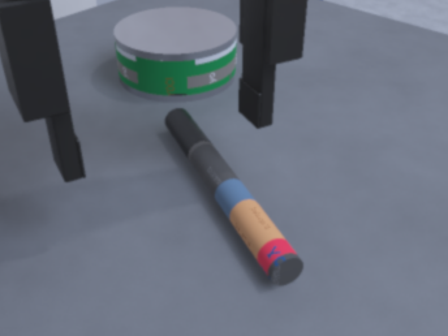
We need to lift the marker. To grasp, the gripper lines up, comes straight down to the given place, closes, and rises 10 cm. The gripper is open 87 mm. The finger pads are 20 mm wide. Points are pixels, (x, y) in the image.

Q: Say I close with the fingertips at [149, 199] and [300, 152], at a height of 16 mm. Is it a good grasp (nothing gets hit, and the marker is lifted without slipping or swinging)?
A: No.
